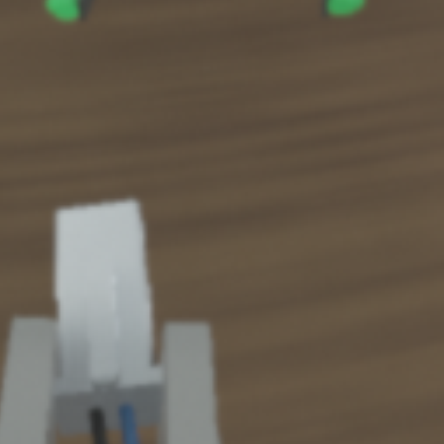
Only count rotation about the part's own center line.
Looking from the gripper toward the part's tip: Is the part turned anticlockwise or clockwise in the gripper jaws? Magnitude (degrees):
anticlockwise, 9°
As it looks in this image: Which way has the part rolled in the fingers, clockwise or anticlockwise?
anticlockwise
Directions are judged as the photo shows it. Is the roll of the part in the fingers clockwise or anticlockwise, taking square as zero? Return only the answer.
anticlockwise
